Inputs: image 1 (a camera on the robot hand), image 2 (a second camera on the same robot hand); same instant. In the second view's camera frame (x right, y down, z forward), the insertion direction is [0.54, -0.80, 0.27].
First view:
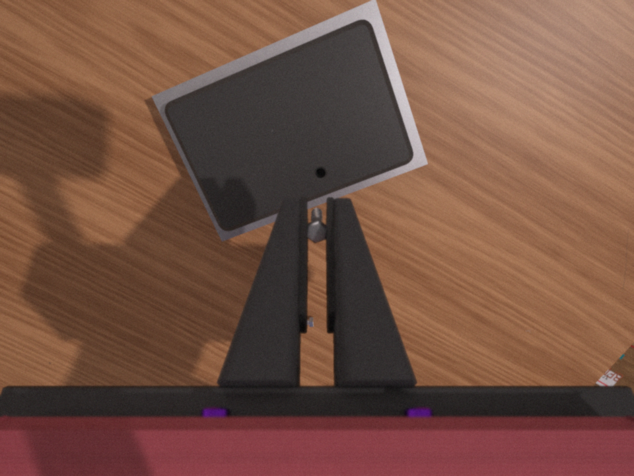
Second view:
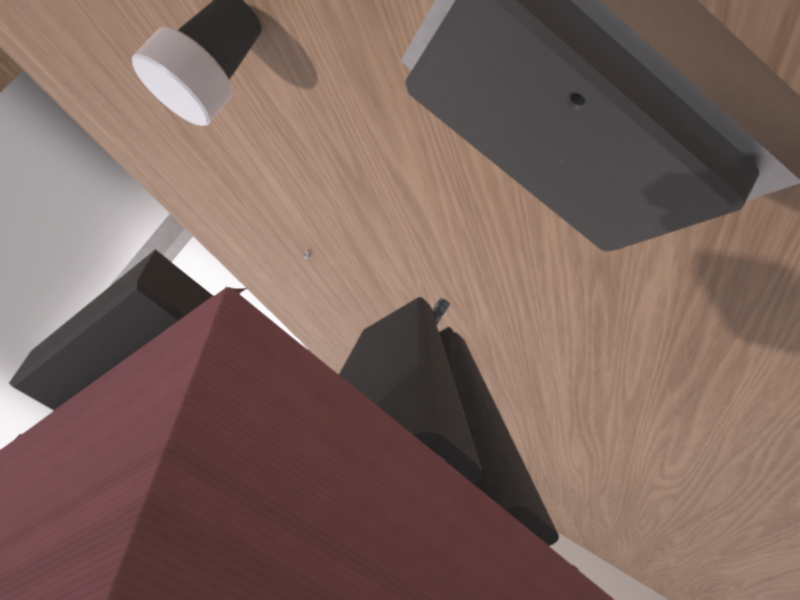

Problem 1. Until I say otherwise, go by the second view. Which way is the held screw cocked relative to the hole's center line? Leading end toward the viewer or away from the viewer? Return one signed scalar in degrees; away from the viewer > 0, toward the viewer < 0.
0.7
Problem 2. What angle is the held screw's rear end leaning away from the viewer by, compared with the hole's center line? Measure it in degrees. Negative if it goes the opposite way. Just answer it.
-0.7
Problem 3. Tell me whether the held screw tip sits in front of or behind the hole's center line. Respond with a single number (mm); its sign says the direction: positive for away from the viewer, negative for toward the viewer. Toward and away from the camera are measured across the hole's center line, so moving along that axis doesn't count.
1
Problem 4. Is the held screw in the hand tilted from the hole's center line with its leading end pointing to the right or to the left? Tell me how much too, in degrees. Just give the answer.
Right, 1.1°
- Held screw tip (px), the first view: (316, 213)
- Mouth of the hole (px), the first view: (320, 173)
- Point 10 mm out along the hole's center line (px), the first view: (319, 178)
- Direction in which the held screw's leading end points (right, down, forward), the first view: [0.00, -0.32, 0.95]
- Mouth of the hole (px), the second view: (576, 101)
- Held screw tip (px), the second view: (445, 301)
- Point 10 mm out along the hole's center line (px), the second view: (556, 132)
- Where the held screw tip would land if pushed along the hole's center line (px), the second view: (573, 101)
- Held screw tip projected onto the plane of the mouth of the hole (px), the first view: (320, 171)
